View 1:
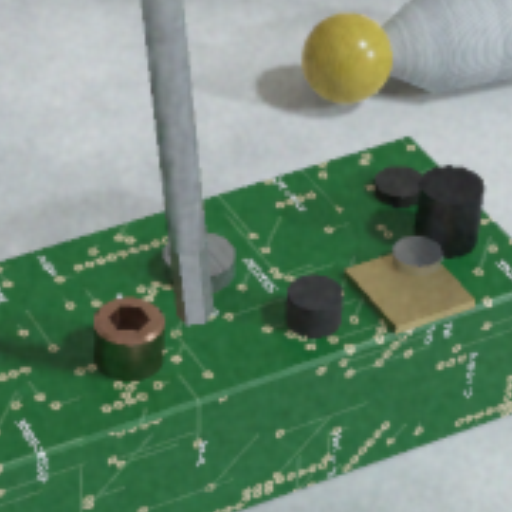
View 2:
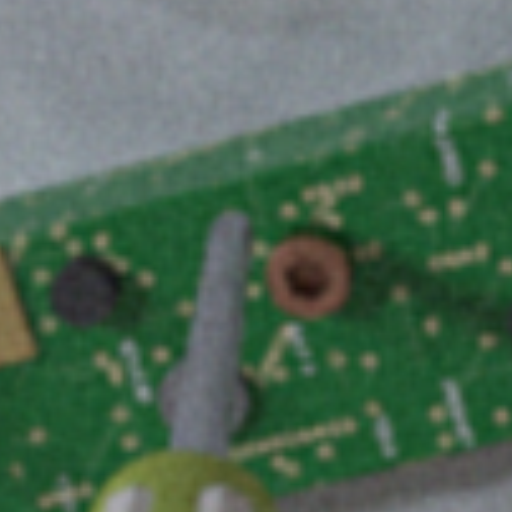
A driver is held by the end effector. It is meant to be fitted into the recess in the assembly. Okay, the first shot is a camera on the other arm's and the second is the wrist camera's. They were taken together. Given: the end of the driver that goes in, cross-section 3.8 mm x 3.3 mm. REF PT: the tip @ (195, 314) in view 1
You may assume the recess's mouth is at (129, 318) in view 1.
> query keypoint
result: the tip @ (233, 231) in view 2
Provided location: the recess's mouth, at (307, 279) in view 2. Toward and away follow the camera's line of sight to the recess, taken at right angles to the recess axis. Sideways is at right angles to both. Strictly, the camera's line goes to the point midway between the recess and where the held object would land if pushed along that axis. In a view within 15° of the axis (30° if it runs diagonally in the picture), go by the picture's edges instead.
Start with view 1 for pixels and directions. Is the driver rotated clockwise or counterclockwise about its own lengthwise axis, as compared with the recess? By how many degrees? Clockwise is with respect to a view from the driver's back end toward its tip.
Can't tell exactly from this view: probably between 4 deg clockwise and 24 deg counterclockwise. I'd look again from closer, or from another side.
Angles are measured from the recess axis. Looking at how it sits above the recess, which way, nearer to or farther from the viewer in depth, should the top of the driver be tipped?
Away from the viewer
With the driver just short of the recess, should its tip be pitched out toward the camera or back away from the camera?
Out toward the camera
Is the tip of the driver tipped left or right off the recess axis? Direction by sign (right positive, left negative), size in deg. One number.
6
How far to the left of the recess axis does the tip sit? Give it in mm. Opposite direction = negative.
-6.8
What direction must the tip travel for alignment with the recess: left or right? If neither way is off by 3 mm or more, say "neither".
left
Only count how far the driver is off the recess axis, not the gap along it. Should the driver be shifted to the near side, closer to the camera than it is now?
No
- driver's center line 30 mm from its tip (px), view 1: (170, 81)
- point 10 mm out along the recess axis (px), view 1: (129, 243)
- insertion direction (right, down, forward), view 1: [0.01, 0.74, 0.67]
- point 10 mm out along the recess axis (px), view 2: (292, 315)
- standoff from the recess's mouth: 4.5 mm
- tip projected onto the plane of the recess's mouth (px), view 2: (241, 216)
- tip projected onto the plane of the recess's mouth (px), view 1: (194, 348)
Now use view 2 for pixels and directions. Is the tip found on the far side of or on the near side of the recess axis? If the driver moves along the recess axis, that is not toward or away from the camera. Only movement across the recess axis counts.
near side
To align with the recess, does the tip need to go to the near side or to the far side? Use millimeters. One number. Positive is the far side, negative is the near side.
2.7
